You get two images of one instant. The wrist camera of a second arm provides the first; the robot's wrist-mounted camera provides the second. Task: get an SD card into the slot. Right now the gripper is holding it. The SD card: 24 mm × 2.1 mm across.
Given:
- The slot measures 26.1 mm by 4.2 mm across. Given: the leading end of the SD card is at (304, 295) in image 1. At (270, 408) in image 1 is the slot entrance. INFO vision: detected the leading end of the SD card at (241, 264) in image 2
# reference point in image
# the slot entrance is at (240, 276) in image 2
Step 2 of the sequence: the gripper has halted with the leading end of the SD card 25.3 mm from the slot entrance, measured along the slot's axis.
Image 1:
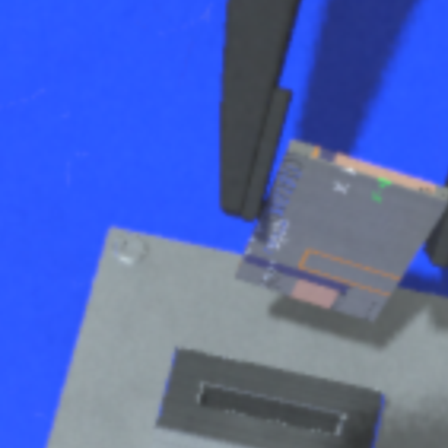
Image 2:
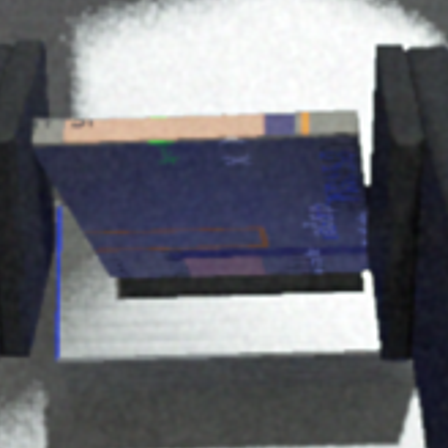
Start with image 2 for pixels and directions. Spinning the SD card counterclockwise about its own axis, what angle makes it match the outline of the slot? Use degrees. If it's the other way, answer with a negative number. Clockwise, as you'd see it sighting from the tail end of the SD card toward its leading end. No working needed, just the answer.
+2

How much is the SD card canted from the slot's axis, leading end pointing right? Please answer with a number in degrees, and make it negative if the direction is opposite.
+6

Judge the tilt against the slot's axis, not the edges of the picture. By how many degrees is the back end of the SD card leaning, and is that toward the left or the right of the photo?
6°, toward the left.

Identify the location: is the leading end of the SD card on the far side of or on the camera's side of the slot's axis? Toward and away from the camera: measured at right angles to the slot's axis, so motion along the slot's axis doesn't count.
camera's side
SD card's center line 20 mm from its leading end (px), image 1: (343, 221)
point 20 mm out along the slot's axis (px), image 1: (290, 349)
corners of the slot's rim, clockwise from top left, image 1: (203, 383), (343, 414), (339, 434), (198, 403)
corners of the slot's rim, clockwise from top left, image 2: (119, 260), (361, 254), (363, 291), (119, 298)
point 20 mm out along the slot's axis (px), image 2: (240, 211)
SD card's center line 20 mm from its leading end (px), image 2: (213, 185)
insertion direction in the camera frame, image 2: [0.01, 0.35, 0.94]
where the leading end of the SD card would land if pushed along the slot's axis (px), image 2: (241, 340)
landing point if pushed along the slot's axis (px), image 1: (279, 375)

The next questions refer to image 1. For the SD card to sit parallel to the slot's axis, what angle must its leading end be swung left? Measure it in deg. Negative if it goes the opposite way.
-6

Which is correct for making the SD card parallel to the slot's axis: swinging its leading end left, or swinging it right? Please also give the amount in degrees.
6° right
